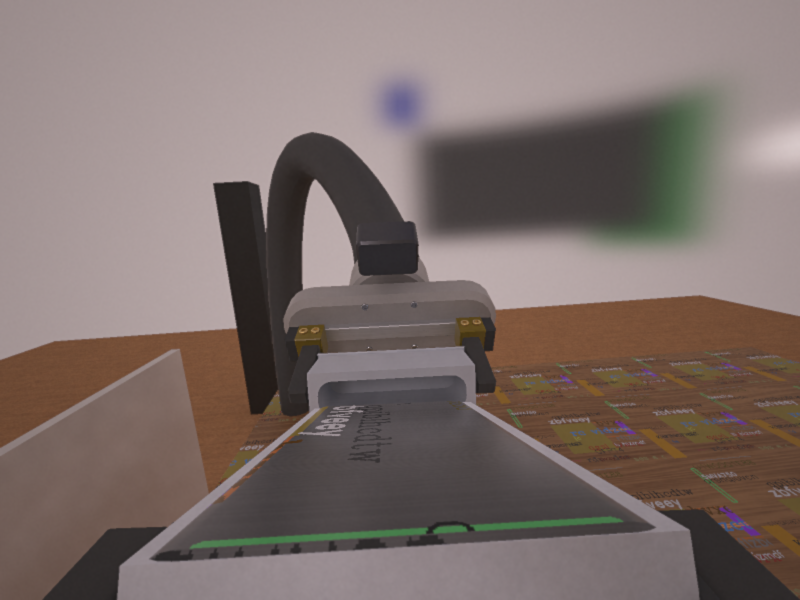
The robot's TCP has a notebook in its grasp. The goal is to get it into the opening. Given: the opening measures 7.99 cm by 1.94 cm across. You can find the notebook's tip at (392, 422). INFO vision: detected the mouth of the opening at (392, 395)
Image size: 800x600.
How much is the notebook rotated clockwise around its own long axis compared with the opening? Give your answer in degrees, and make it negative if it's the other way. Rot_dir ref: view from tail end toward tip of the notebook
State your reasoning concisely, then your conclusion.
Across its tip, its midline runs from (313, 425) to (470, 418)
Matched to the opening, that would run from (313, 427) to (470, 417)
So it's rolled about 1° clockwise
So: 1
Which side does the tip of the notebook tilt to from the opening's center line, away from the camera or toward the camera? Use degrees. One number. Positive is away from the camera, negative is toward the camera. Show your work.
If it were straight, the notebook would be seen about 26° from end-on
It's seen about 11° from end-on
Its tail end leans 26 - 11 = 15° toward the camera, so its tip points away from the camera
So: 15
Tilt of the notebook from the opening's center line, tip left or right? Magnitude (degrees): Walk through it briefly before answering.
Tip at (392, 422)
50 mm back along its center line: (396, 450)
If it were straight, that would be at (393, 487)
The difference has a component of 3.0 px right
At about 2.82 px/mm, that's 3.0 / 2.82 = 1.1 mm
Its tail end leans asin(1.1 / 50) = 1° that way, so its tip points left
So: left, 1 deg
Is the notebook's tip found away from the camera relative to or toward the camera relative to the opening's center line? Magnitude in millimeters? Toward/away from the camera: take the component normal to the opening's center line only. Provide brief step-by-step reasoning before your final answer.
Tip at (392, 422), opening at (392, 395)
Gap along the axis ≈ 14.2 mm
Pushed straight in, it lands at (392, 410)
Its miss has a component of 14.3 px away from the camera
Scale that way ≈ 1.79 px/mm
Offset = 14.3 / 1.79 = 8.0 mm
So: away, 8.0 mm
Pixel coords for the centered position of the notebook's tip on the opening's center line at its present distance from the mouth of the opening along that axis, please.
(392, 406)
